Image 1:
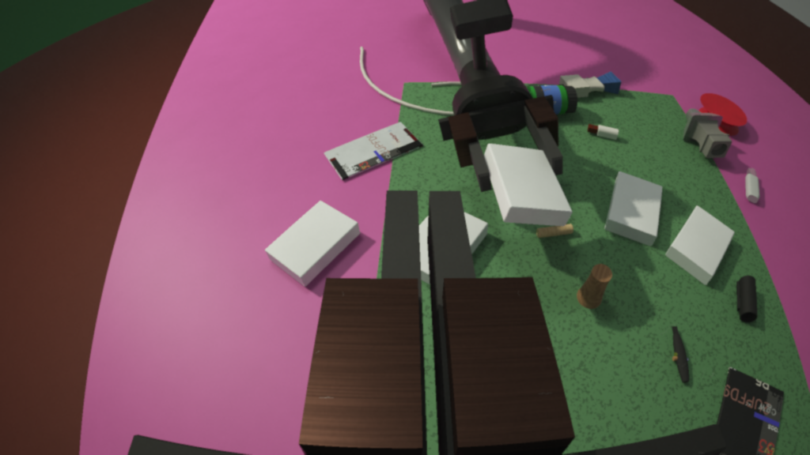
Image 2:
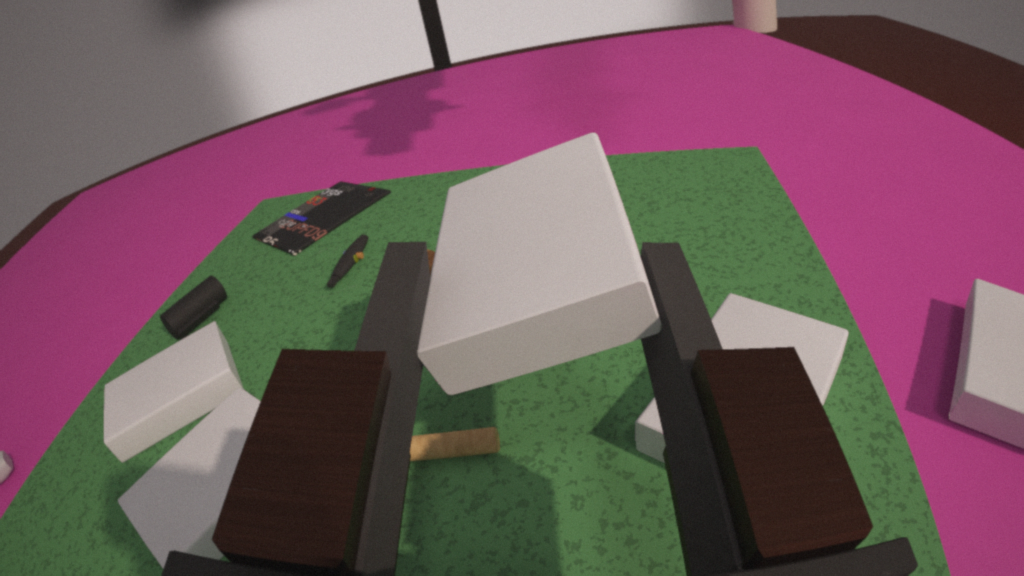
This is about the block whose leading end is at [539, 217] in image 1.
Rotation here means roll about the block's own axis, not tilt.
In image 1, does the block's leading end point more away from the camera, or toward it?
Toward
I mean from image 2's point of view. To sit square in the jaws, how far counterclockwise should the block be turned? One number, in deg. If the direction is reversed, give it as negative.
-23
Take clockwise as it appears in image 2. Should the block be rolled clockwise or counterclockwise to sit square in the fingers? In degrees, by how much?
23° clockwise
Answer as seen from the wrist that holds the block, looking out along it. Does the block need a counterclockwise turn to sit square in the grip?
No
